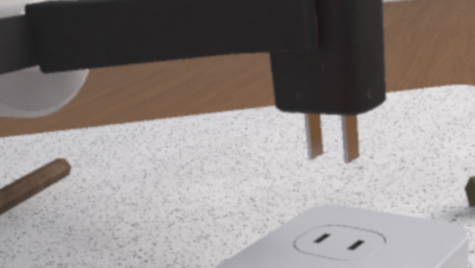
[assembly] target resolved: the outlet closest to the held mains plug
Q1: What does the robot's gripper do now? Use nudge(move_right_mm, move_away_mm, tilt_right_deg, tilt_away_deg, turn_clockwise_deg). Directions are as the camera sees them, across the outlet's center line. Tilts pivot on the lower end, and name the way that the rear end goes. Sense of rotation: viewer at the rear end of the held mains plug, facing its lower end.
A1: nudge(-0.3, 0.2, 0, 0, 0)

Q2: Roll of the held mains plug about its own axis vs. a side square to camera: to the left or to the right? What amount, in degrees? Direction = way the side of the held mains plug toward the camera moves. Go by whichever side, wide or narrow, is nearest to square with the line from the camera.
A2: 34 deg left
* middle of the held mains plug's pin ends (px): [333, 159]
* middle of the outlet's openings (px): [338, 241]
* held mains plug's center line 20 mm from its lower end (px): [328, 92]
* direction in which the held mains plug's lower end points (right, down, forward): [0.13, 0.90, 0.42]
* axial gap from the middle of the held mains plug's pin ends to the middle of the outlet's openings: 27.6 mm
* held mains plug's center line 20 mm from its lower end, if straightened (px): [328, 92]
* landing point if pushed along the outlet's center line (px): [339, 241]
